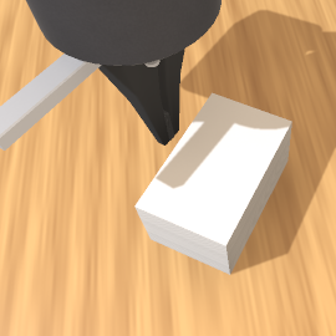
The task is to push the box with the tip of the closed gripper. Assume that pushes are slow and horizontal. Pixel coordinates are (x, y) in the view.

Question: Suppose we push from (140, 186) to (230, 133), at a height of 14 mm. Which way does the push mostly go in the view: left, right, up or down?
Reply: right

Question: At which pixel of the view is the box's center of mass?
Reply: (220, 180)

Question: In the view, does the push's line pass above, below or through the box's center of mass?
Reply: Above it

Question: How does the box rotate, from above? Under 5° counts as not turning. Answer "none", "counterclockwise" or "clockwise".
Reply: clockwise
